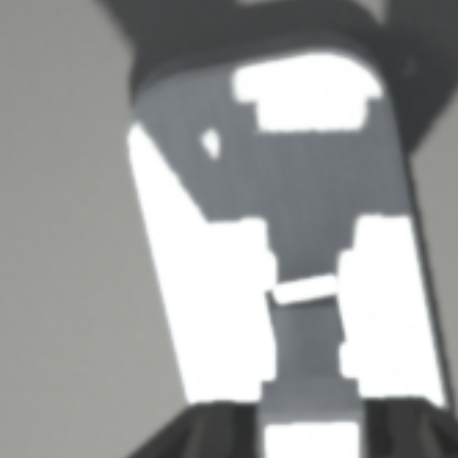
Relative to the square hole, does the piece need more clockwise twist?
No.
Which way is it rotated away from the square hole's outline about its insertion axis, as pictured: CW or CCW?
CW
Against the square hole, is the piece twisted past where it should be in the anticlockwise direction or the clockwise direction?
clockwise
